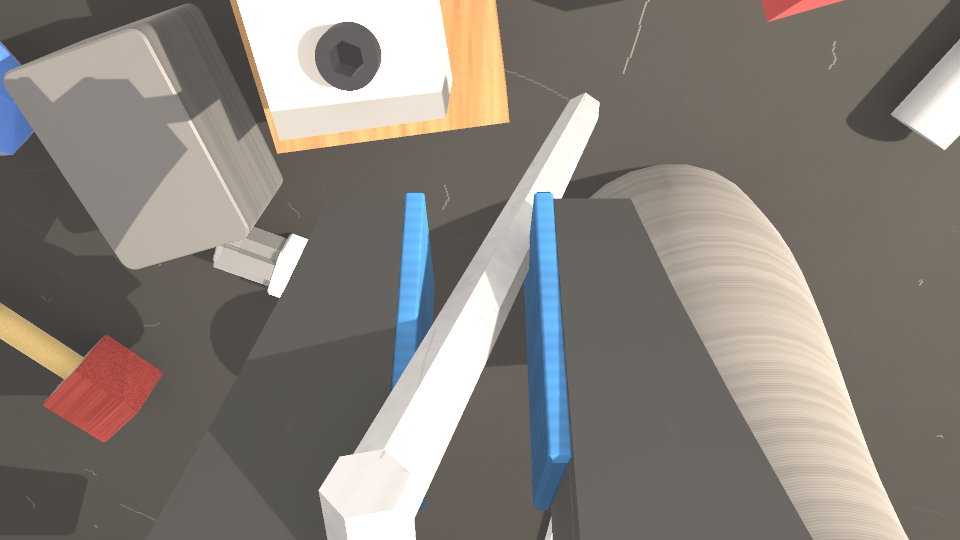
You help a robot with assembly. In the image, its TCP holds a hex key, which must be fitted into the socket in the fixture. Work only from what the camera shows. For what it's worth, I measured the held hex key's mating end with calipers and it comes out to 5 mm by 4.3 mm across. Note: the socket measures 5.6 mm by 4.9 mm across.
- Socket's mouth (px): (346, 59)
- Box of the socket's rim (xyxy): [329, 41, 363, 77]
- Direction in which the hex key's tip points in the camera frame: [0.29, -0.49, 0.82]
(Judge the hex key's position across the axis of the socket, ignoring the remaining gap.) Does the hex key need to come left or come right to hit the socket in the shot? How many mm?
Left, 35.7 mm
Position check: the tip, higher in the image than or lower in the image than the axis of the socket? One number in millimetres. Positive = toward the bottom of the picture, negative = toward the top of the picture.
5.4
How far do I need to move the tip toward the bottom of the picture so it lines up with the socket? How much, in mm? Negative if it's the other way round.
-5.4
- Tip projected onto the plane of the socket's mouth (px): (579, 95)
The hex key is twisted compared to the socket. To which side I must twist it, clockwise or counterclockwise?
Counterclockwise
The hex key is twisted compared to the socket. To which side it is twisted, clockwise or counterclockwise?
Clockwise
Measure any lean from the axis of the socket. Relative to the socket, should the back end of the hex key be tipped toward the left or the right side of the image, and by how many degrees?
Toward the right side, 16 degrees
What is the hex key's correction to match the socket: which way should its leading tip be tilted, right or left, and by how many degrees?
Left, 16 degrees
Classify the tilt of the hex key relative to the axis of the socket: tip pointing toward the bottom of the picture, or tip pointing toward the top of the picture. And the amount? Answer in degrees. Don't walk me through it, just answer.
Up, 1 degree
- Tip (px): (584, 108)
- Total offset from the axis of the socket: 36.1 mm
